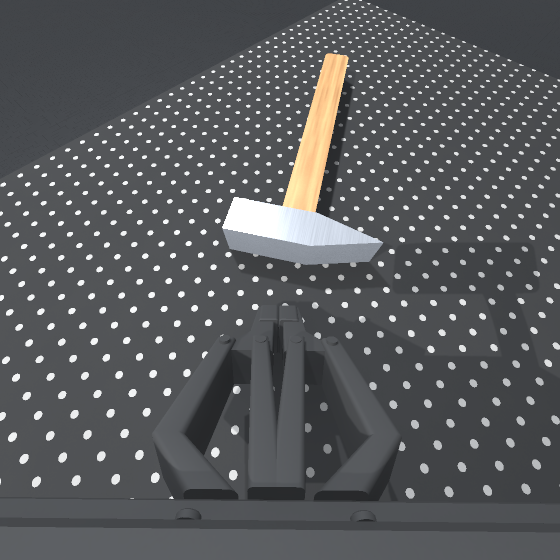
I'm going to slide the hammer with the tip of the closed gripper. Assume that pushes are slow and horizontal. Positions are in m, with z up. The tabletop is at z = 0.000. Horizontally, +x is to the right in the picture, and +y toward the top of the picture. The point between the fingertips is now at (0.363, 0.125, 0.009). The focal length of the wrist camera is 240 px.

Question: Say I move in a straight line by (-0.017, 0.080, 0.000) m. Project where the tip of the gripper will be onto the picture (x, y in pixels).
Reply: (254, 207)

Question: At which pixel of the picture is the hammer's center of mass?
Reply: (292, 219)

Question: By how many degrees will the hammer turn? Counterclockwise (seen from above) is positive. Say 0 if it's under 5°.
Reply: -25
